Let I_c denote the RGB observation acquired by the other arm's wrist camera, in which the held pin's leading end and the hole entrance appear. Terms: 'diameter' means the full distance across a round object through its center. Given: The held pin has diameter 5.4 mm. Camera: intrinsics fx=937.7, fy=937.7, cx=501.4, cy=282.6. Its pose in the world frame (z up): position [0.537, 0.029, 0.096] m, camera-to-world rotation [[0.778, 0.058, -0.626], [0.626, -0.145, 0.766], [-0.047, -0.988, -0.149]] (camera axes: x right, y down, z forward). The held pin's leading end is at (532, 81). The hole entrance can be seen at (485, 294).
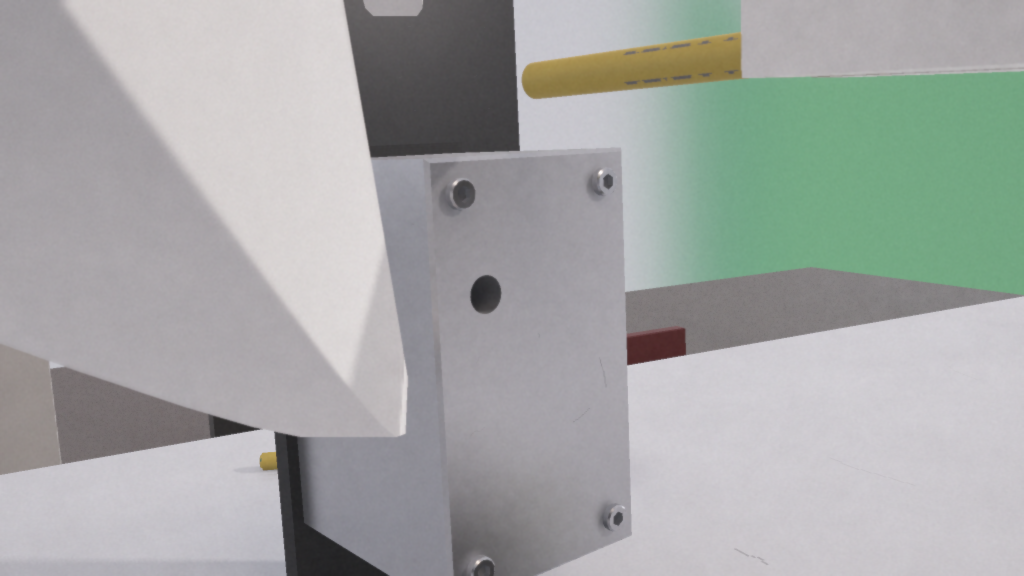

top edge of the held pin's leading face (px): (532, 67)
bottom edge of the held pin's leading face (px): (532, 94)
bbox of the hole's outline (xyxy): [470, 275, 501, 314]
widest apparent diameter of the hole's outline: 39 px
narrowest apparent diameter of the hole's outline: 31 px
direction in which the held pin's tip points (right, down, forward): [-0.63, -0.09, 0.78]
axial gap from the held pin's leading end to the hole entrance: 4.5 mm
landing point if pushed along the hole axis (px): (513, 83)

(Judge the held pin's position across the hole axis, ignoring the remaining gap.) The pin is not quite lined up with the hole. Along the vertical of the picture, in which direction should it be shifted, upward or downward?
Downward

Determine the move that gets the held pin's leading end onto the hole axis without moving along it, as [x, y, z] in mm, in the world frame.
[-1.6, -7.2, -31.9]

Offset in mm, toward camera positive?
-4.8 mm

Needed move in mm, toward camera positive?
4.8 mm

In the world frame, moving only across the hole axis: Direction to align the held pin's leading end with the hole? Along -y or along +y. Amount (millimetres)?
-y, 7.2 mm

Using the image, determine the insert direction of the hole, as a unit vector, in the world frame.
[-0.98, 0.21, 0.00]
